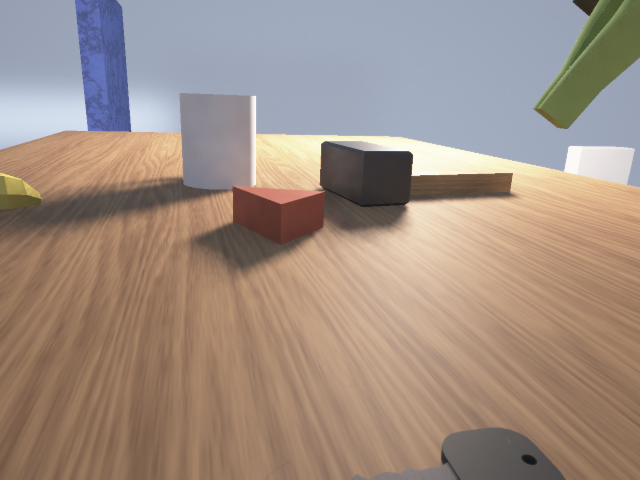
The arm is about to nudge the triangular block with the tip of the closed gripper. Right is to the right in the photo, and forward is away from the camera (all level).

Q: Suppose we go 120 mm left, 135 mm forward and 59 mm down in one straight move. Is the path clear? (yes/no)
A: yes
